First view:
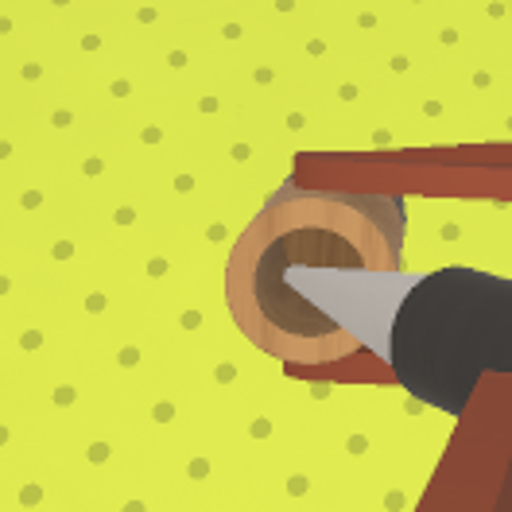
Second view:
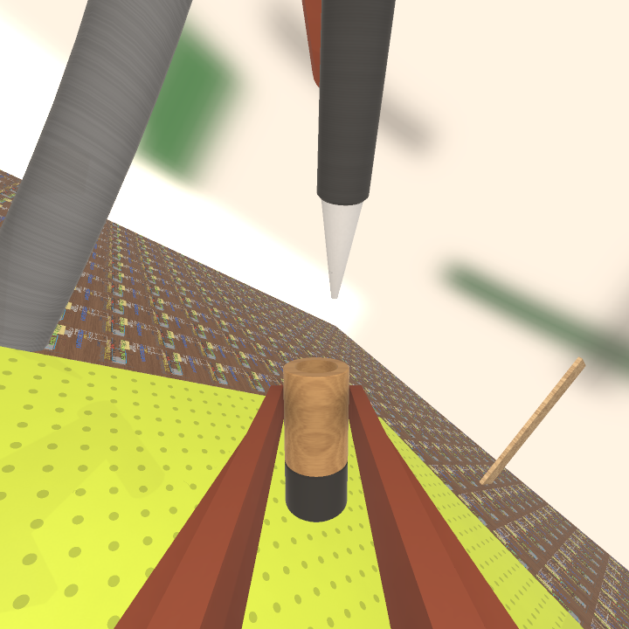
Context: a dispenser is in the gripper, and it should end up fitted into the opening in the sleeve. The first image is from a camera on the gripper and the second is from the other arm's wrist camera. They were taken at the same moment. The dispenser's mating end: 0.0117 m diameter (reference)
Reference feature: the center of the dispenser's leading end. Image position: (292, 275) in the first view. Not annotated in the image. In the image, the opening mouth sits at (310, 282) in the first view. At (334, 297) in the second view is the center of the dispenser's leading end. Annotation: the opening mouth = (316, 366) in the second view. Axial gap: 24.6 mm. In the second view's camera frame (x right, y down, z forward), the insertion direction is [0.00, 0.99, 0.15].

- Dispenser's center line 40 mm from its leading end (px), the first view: (478, 345)
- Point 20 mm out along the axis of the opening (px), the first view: (295, 317)
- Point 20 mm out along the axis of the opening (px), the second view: (316, 310)
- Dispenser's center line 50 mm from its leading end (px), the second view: (348, 127)
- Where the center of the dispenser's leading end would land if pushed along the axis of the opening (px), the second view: (333, 366)
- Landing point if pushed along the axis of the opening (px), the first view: (312, 237)

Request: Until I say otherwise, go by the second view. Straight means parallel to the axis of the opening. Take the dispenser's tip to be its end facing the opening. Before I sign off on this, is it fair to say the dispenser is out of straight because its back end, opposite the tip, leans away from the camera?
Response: No

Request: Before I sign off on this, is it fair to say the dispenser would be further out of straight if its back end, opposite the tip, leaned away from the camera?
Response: No

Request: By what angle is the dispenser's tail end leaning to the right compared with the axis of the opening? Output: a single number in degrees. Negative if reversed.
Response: 2
